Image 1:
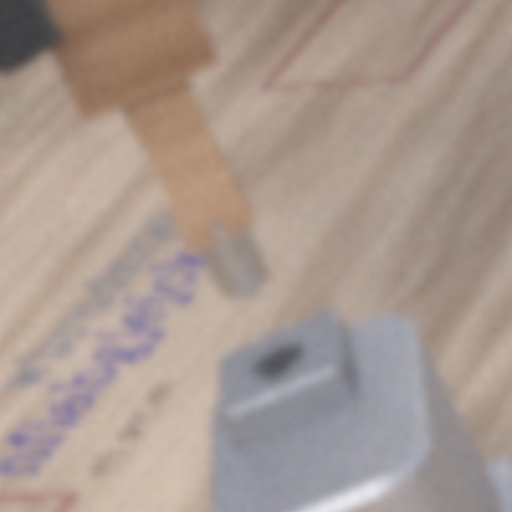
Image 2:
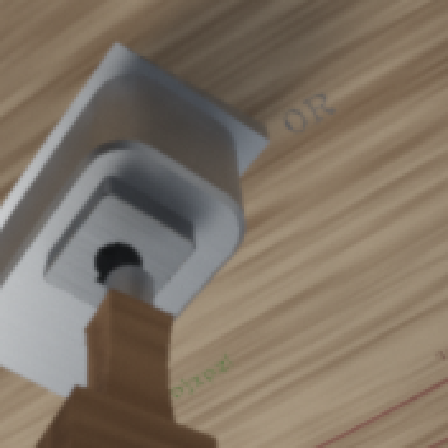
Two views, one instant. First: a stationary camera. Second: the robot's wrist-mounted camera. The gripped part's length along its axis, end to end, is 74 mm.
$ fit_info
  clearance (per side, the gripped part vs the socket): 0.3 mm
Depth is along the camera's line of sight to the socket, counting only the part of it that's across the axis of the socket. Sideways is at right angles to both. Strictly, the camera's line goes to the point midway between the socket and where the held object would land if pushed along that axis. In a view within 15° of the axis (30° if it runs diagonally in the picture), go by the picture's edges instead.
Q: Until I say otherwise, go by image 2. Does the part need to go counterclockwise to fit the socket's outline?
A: No

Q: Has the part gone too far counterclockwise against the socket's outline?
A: Yes

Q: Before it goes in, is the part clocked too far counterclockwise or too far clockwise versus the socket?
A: counterclockwise

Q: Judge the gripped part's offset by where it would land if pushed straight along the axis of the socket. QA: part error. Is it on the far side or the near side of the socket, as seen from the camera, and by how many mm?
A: Near side, 3.8 mm

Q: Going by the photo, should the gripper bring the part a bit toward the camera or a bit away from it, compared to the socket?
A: A bit away from the camera, 3.8 mm.

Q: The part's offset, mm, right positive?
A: 2.4 mm

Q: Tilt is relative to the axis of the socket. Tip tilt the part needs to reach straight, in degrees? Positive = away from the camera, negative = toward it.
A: +2°
